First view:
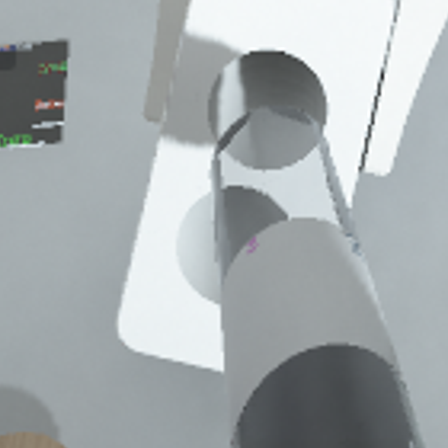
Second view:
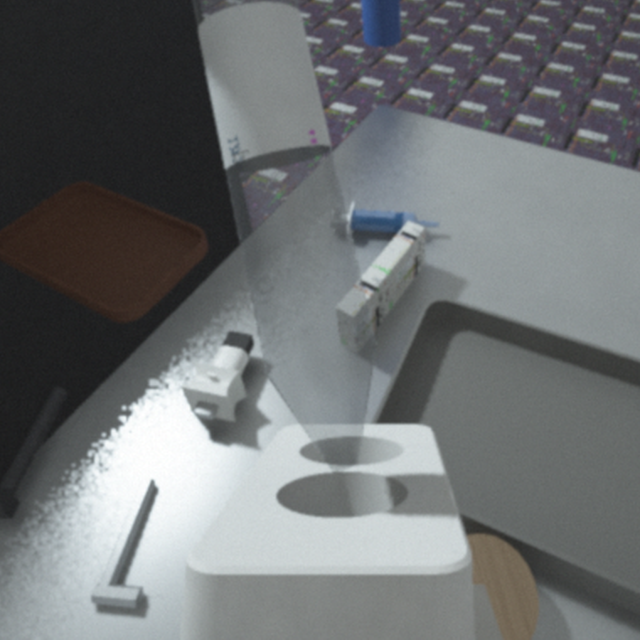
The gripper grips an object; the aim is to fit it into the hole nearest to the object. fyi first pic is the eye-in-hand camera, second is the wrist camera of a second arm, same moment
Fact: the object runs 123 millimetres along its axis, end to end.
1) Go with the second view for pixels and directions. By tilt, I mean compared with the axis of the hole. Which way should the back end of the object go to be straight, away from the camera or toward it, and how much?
Away from the camera, 5 degrees.
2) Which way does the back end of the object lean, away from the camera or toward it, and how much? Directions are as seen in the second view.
Toward the camera, 5 degrees.
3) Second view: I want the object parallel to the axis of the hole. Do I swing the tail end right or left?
Right
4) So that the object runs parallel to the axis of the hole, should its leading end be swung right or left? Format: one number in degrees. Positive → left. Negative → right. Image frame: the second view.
+14
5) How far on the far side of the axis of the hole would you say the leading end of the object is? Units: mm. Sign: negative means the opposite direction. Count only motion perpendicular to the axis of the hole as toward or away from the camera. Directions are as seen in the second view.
0
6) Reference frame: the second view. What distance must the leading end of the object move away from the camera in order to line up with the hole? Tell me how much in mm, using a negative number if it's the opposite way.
0
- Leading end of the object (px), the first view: [262, 121]
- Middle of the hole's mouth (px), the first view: [267, 109]
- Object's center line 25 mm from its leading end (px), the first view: [273, 179]
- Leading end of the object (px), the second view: [344, 464]
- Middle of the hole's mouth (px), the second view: [342, 492]
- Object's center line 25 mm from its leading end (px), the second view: [316, 333]
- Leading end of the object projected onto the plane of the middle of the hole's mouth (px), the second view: [344, 491]
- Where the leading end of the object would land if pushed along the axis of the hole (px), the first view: [265, 110]
